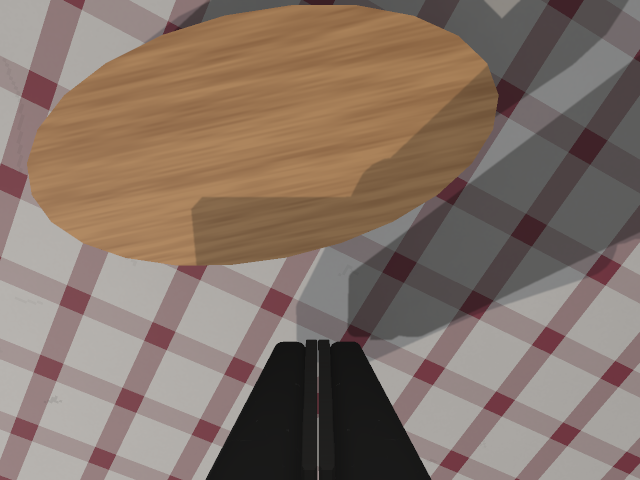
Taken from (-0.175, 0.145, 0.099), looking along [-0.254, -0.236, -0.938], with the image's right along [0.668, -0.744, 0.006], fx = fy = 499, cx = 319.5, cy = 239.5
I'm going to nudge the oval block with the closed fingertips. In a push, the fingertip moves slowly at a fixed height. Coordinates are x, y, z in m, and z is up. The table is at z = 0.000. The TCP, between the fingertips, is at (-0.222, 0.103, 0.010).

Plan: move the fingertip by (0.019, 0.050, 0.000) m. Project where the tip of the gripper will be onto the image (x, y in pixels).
(181, 150)

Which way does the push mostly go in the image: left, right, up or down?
up

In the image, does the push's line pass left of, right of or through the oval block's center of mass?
Left of it

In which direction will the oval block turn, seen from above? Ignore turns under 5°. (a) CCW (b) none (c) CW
c

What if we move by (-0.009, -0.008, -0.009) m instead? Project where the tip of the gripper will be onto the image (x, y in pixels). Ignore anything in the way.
(319, 391)
